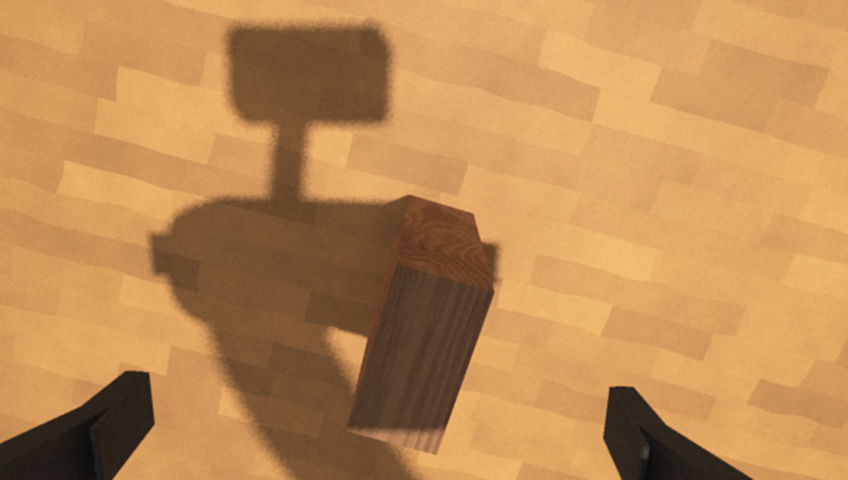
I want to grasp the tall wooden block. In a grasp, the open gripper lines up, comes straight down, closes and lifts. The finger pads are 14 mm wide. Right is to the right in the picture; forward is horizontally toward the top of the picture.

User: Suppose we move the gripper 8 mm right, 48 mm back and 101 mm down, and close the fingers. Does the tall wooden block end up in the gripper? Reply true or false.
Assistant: true
